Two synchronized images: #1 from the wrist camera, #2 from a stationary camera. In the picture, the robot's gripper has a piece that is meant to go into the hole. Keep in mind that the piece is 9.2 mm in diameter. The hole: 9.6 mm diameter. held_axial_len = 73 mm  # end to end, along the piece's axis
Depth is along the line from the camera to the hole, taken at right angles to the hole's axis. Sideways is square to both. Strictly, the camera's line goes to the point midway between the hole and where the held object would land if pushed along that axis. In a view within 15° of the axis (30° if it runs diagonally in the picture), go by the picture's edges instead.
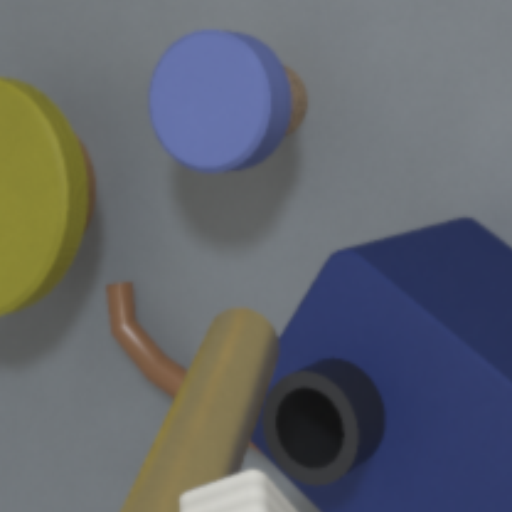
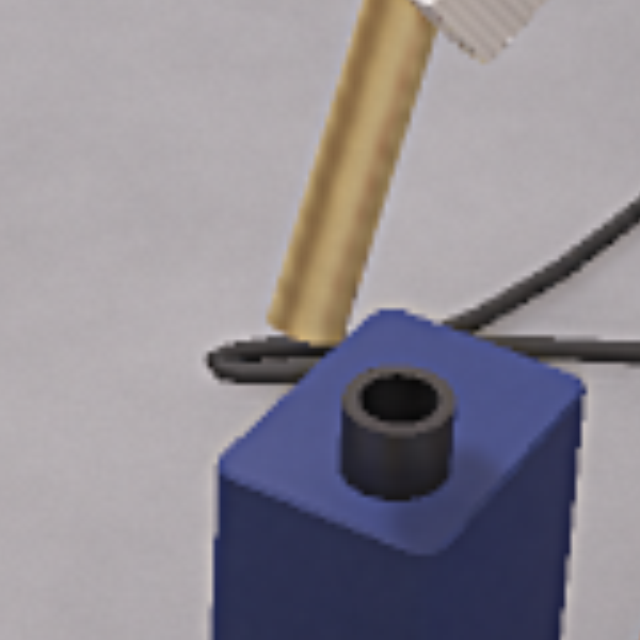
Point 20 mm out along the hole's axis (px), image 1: [239, 466]
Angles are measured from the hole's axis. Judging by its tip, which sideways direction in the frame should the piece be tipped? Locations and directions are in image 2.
Right
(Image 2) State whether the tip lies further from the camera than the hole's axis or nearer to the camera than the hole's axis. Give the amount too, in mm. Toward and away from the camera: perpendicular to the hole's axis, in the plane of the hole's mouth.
Nearer, 4.1 mm
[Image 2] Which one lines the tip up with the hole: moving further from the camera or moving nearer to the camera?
Further
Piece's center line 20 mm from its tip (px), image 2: [354, 165]
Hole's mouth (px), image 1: [309, 427]
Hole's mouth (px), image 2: [399, 399]
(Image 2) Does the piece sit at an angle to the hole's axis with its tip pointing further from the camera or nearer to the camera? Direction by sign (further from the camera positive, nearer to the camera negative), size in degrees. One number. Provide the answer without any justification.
-17
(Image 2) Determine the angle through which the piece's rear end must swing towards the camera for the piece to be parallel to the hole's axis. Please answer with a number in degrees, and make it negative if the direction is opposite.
17
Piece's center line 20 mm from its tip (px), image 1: [208, 428]
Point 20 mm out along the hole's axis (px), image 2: [408, 257]
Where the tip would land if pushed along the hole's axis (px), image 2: [300, 417]
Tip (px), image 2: [305, 327]
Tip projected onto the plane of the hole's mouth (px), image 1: [285, 328]
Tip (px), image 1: [242, 344]
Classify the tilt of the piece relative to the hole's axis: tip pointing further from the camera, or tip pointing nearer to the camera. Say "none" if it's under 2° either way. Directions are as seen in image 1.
Further
